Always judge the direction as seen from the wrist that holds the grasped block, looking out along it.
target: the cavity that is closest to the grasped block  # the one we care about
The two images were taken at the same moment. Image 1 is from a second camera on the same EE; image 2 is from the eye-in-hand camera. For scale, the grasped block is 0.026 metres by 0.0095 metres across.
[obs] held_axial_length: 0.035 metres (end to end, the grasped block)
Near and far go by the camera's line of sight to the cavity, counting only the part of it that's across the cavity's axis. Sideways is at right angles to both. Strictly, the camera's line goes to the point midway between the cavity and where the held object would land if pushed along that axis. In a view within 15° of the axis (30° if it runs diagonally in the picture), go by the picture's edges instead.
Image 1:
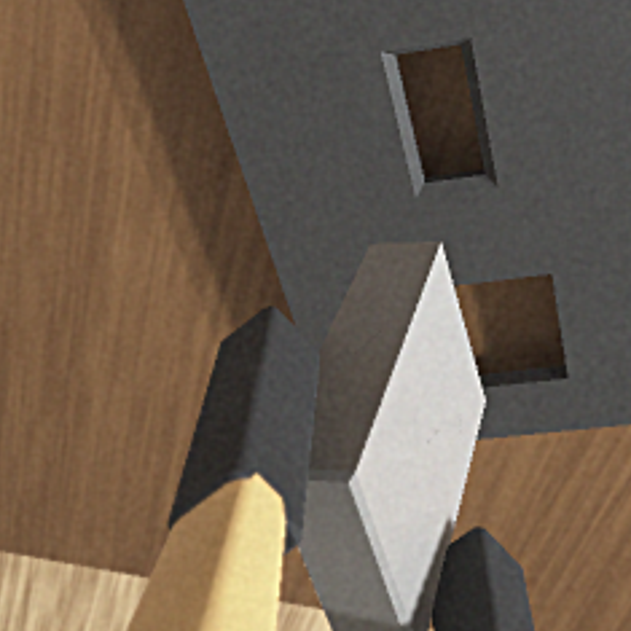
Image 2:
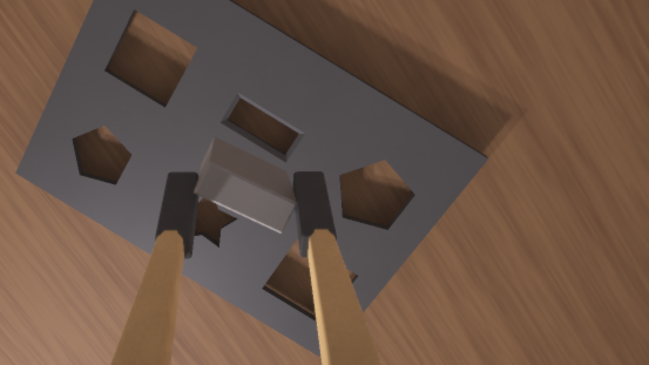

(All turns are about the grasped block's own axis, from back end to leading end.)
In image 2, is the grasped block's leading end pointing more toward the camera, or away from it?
away

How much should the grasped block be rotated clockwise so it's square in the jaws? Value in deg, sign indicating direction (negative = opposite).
-26.4
